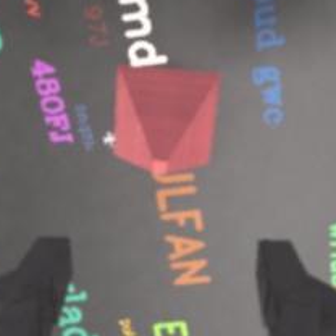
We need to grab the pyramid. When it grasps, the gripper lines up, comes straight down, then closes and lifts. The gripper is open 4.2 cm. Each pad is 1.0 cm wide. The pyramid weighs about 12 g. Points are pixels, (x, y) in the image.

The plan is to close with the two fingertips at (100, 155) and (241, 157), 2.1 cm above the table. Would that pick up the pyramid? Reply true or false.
true
